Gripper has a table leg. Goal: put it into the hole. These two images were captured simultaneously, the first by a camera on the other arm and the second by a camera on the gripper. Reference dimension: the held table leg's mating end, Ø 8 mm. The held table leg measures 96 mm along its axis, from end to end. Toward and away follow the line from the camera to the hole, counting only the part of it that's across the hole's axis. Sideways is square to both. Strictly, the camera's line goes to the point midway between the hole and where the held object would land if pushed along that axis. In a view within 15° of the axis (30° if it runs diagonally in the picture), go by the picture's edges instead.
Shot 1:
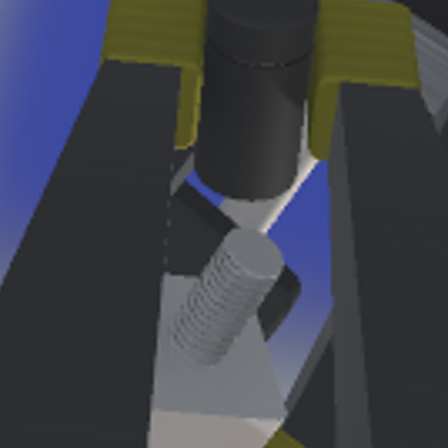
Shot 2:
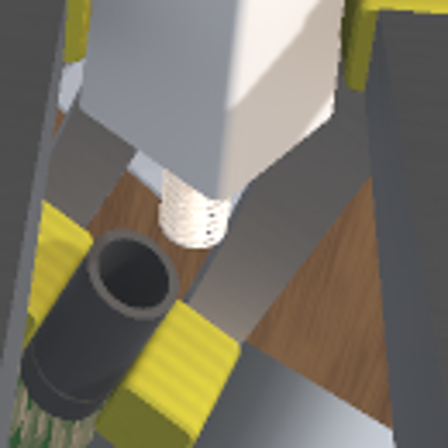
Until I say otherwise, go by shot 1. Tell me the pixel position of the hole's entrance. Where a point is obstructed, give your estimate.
(245, 166)
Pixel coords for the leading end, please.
(255, 251)
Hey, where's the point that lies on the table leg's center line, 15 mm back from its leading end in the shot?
(203, 329)
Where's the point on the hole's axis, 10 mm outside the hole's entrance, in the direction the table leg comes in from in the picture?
(237, 231)
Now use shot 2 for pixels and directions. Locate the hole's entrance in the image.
(133, 273)
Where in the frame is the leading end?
(192, 224)
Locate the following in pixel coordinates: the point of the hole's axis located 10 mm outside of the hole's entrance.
(166, 225)
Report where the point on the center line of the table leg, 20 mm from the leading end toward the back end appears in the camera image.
(208, 90)
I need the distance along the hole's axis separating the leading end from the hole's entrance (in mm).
13.7
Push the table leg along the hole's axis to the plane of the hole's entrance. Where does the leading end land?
(146, 290)
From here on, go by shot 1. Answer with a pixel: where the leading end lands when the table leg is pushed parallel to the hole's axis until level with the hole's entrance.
(265, 163)
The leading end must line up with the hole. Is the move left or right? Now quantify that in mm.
2.3 mm left
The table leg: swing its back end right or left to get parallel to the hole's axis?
Right
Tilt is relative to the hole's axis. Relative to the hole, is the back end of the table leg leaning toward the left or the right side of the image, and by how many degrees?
Toward the left side, 20.3 degrees
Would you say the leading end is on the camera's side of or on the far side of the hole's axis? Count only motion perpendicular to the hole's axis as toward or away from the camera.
Far side
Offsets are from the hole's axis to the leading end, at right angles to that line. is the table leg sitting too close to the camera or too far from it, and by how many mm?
too far from the camera, 1.0 mm
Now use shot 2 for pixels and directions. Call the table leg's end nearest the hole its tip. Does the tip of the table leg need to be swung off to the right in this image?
No.
